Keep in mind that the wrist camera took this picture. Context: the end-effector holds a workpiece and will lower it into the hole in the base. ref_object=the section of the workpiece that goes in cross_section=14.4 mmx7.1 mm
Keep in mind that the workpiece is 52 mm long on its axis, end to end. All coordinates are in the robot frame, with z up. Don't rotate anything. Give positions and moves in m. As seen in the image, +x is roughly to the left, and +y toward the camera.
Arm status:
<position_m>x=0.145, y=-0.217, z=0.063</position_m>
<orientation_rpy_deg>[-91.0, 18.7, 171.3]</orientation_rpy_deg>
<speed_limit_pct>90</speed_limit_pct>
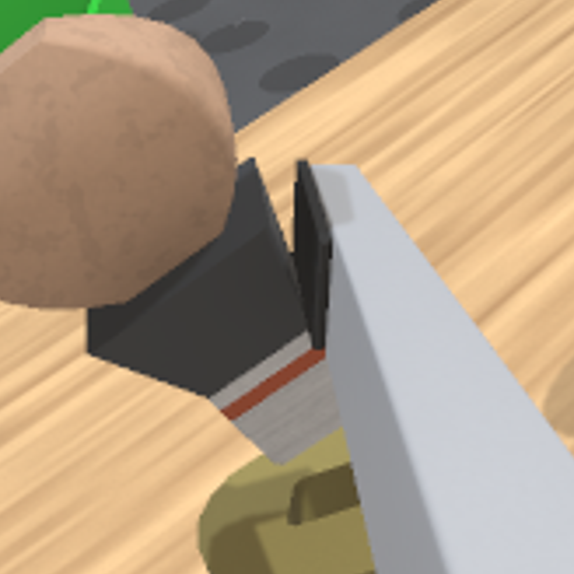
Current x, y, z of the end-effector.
x=0.145, y=-0.217, z=0.063
